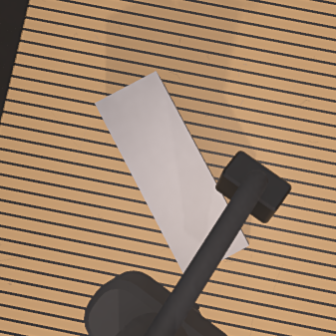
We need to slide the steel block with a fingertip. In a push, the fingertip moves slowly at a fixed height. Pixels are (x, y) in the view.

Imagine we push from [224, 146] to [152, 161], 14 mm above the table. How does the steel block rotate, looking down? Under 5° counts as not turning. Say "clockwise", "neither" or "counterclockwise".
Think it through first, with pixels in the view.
In the view, it goes mostly left.
The center of mass is at [173, 175].
The push's line passes above the center of mass.
Pushing left, above the center of mass, turns it counterclockwise.
Answer: counterclockwise
